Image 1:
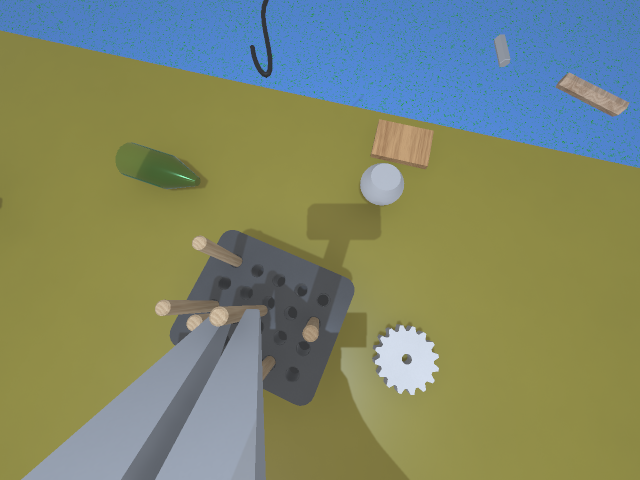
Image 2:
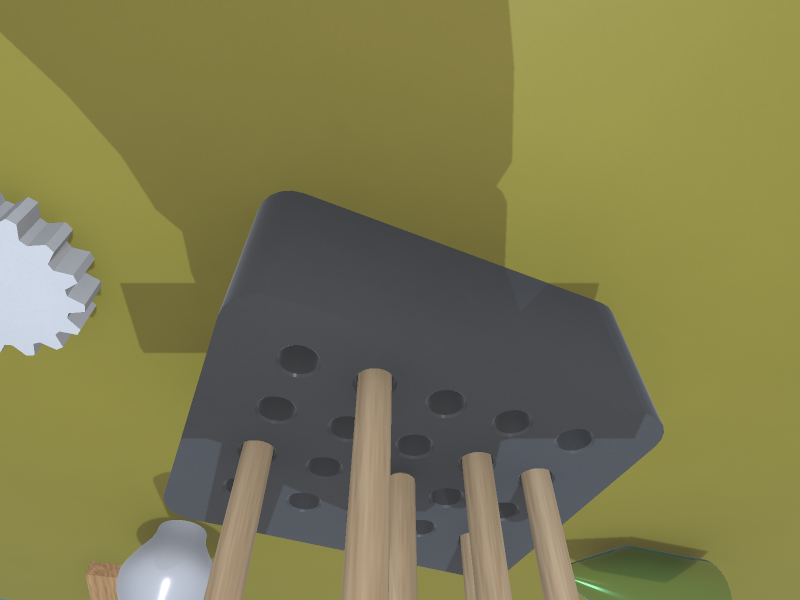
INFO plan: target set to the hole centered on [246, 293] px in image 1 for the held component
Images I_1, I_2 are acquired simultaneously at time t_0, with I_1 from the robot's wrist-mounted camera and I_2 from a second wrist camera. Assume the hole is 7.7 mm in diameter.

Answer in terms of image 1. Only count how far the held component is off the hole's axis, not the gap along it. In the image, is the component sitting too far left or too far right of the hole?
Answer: Right
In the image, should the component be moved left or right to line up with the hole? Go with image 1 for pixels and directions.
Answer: Left
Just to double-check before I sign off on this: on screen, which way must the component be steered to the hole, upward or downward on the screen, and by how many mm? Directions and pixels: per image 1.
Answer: Upward, 10.6 mm
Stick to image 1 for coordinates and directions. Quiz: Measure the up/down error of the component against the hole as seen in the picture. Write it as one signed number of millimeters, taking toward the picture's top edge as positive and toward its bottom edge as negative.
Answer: -10.6 mm
